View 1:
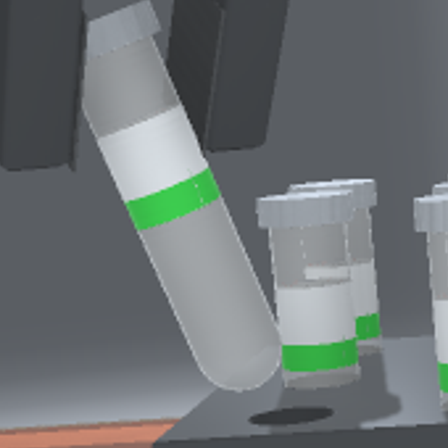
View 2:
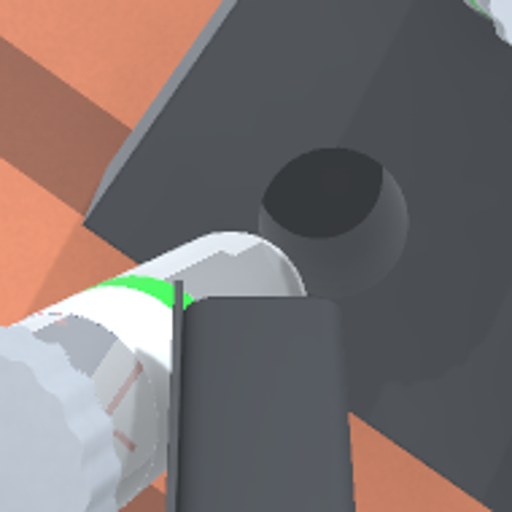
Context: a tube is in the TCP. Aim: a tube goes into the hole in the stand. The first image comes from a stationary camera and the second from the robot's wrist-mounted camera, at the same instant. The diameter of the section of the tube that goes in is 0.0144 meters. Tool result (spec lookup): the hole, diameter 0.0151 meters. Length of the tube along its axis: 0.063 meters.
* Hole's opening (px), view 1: [291, 415]
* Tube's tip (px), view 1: [255, 385]
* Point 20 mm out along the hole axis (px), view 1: [279, 300]
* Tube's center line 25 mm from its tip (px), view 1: [194, 246]
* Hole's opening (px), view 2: [333, 222]
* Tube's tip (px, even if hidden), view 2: [251, 297]
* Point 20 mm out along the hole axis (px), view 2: [347, 267]
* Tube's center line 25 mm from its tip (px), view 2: [164, 352]
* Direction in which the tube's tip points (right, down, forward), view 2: [0.29, 0.08, 0.95]
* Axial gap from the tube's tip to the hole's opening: 7 mm
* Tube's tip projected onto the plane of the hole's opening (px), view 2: [251, 279]
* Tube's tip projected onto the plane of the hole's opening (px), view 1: [260, 428]

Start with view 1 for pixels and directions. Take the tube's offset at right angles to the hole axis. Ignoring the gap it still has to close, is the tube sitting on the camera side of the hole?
Yes

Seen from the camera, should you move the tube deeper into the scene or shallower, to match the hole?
Deeper

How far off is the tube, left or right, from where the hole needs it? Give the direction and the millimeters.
5 mm left

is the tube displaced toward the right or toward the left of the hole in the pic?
toward the left

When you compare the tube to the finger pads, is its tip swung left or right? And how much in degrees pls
17° right

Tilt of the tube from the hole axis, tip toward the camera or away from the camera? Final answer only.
Away

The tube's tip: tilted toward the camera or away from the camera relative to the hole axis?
Away

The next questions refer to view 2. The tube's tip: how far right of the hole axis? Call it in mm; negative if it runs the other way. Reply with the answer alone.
-8

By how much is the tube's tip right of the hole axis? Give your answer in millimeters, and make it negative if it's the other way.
-8
